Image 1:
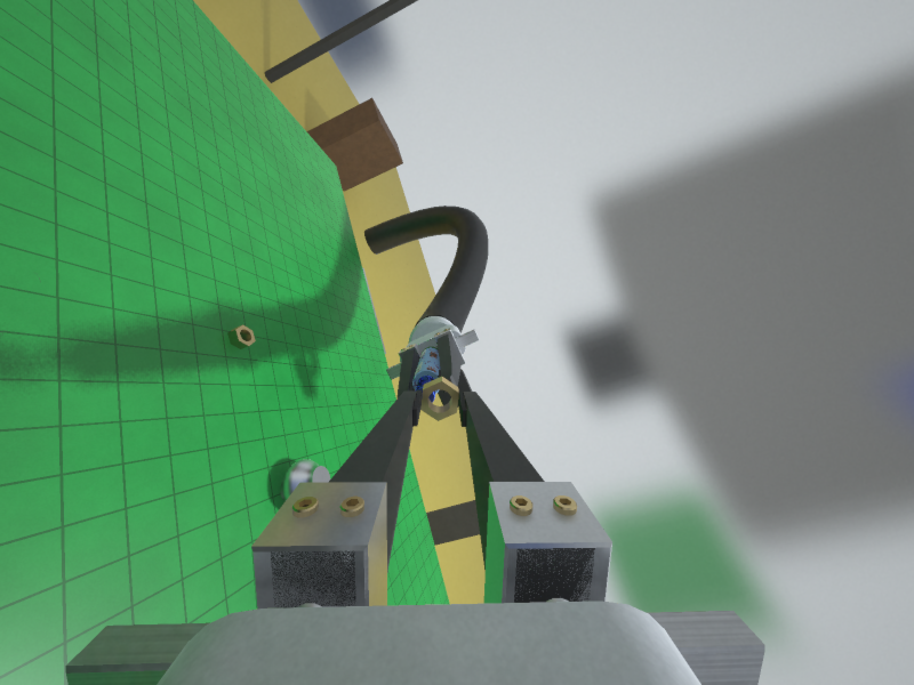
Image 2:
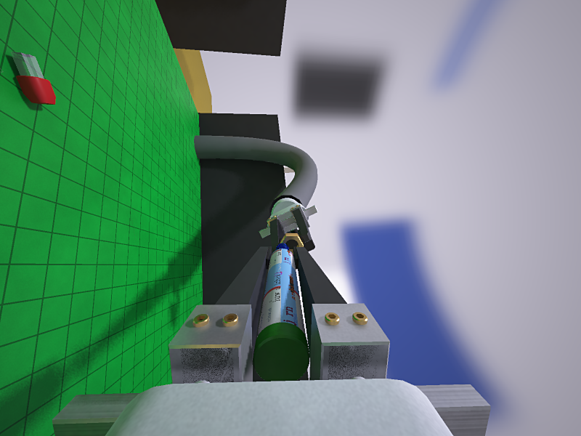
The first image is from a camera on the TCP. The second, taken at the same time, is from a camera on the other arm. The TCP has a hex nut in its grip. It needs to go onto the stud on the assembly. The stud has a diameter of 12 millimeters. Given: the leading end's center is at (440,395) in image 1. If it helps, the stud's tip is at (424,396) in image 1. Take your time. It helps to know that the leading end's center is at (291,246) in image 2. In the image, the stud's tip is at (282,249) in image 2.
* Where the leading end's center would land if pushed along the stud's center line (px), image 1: (440,393)
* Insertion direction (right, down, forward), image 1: [-0.05, -0.15, 0.99]
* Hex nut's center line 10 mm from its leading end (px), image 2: (291,243)
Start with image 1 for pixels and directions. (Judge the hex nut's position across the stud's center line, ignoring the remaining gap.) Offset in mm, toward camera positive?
2.6 mm
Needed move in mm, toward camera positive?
-2.6 mm
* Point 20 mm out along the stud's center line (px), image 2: (282,242)
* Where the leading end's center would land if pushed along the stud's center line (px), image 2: (291,246)
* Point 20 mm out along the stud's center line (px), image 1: (422,409)
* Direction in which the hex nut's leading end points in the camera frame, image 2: [0.04, 0.16, -0.99]
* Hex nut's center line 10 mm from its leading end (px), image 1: (440,401)
